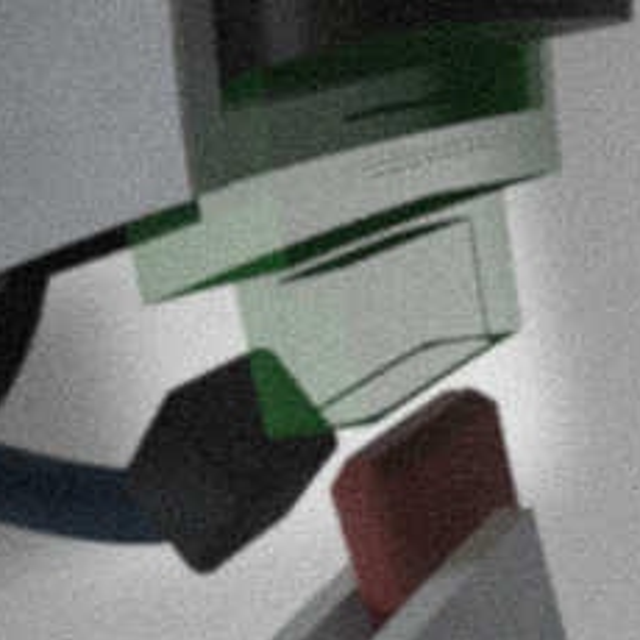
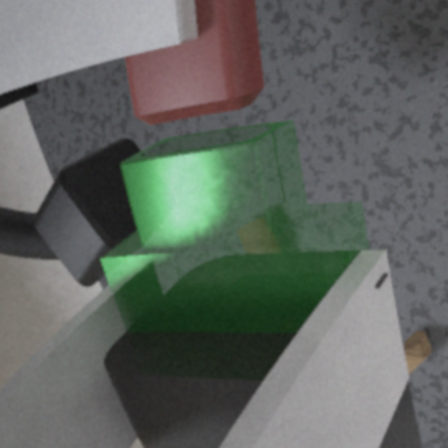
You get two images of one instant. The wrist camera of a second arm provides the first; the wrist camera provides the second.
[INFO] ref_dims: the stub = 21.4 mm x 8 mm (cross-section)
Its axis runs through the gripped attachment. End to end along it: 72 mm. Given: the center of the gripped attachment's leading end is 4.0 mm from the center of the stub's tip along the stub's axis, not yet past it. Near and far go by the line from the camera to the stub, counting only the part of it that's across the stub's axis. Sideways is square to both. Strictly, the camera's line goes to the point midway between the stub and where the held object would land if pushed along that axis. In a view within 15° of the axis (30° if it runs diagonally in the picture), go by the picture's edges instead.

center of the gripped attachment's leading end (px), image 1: [403, 378]
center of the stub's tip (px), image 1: [412, 420]
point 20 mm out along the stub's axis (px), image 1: [371, 197]
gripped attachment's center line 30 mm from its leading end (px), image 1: [353, 35]
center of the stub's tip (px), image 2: [199, 113]
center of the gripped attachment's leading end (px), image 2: [204, 140]
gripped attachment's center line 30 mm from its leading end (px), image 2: [248, 320]
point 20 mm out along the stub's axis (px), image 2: [226, 241]
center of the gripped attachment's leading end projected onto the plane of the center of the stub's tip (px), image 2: [199, 113]
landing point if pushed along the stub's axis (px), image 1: [412, 420]
